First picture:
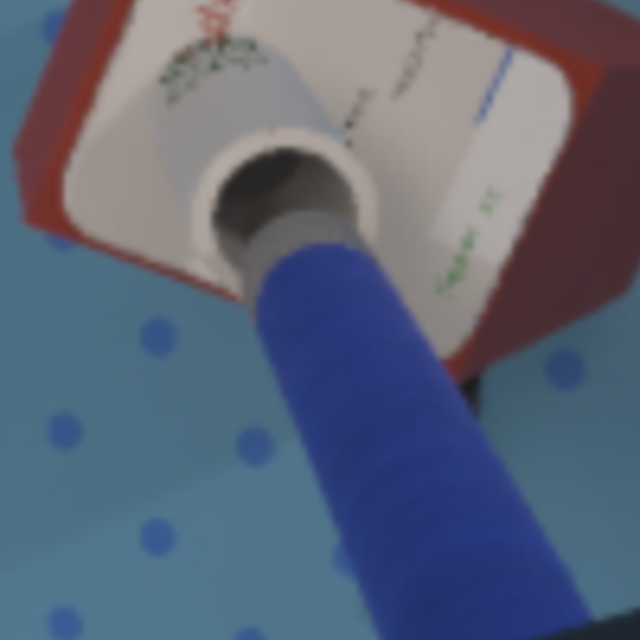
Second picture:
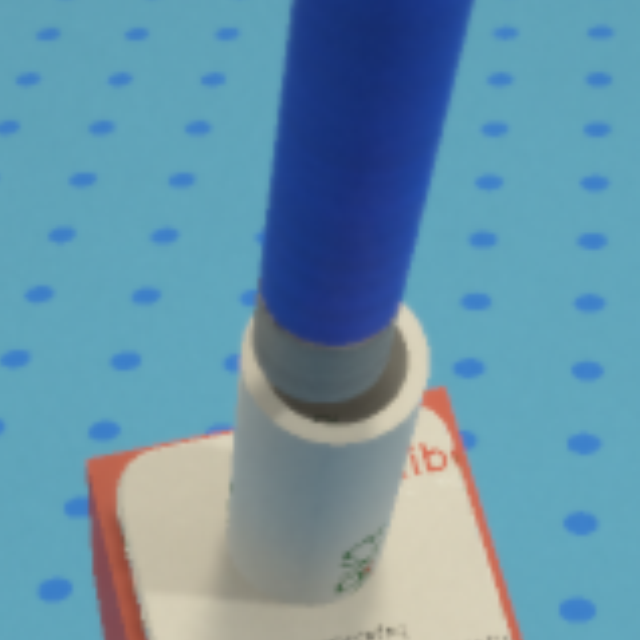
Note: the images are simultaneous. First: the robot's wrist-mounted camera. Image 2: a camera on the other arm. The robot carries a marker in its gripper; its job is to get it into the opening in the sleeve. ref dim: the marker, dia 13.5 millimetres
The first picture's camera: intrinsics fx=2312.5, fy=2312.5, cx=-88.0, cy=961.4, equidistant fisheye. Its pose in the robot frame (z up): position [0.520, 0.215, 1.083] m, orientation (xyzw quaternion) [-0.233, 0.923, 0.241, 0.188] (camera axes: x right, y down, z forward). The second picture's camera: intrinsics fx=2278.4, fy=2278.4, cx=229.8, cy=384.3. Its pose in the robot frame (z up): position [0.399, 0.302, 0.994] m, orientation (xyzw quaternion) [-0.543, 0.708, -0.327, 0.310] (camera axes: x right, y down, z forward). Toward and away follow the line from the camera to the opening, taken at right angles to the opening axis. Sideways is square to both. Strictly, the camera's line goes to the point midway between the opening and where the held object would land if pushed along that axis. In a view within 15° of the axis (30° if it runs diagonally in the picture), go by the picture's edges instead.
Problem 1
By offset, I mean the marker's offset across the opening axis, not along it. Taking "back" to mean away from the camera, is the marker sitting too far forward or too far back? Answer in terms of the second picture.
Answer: too far forward
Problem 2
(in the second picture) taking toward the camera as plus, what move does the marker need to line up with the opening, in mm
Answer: -3 mm
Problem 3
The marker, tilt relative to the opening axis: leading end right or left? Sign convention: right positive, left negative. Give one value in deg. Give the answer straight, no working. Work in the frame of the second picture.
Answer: -0.6
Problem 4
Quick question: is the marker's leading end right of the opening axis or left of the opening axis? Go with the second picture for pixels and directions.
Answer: Left
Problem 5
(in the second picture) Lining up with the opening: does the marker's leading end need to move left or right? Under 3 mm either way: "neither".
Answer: neither
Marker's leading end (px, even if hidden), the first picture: [306, 273]
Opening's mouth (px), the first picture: [285, 218]
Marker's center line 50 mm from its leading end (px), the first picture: [396, 450]
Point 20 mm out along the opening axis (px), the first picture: [316, 277]
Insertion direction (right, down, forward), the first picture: [0.00, -0.56, 0.83]
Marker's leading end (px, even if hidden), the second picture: [320, 345]
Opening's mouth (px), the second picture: [335, 357]
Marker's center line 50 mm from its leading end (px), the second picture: [373, 49]
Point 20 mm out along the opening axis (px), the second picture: [351, 263]
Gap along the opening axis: 8 mm
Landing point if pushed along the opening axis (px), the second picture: [314, 381]
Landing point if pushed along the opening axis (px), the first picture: [294, 249]
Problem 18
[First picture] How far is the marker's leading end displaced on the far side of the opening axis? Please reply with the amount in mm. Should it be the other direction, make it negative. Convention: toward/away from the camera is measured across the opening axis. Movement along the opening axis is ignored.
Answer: +3
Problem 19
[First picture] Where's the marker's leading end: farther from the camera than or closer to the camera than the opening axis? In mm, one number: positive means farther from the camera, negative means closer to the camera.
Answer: +3
